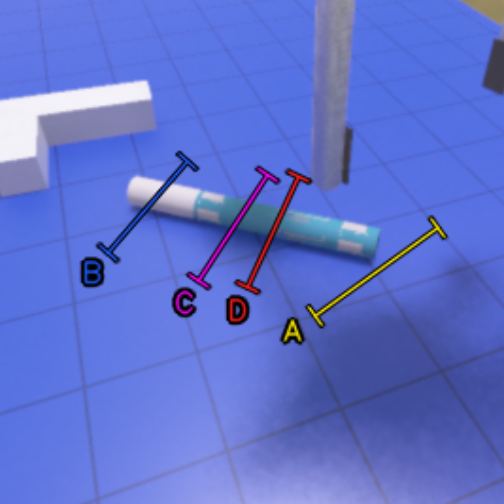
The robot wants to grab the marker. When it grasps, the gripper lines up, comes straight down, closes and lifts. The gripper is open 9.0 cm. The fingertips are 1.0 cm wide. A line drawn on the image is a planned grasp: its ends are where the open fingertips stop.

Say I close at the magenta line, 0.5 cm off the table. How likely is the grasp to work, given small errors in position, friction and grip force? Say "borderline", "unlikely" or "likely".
likely
